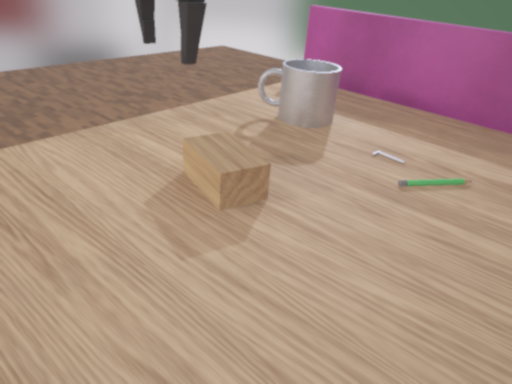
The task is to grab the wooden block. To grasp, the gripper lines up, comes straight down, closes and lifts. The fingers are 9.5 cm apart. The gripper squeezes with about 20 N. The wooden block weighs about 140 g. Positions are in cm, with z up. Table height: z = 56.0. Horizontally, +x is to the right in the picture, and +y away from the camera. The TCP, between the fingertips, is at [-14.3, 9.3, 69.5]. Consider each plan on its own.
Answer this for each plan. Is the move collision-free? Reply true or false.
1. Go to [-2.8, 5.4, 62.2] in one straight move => true
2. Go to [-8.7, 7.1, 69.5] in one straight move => true
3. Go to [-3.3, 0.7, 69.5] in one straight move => true
